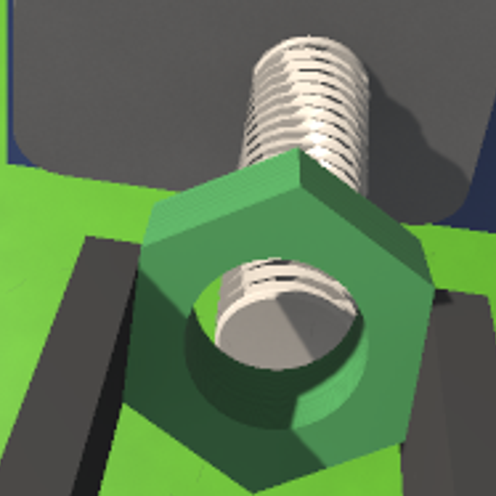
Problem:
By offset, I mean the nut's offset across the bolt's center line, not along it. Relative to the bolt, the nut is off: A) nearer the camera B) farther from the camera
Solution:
A

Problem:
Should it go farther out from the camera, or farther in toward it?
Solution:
Farther out from the camera, 16 mm.

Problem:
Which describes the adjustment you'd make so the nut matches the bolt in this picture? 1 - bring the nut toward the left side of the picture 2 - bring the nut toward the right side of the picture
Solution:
2

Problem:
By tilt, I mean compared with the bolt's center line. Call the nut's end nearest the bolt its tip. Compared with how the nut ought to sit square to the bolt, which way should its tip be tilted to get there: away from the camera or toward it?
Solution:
Toward it

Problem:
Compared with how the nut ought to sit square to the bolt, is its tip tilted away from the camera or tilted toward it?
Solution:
Away from the camera

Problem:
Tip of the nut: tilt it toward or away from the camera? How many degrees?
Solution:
Toward, 22.9°

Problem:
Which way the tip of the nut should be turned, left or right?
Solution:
It should be turned to the right.

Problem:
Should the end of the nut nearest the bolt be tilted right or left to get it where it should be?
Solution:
right
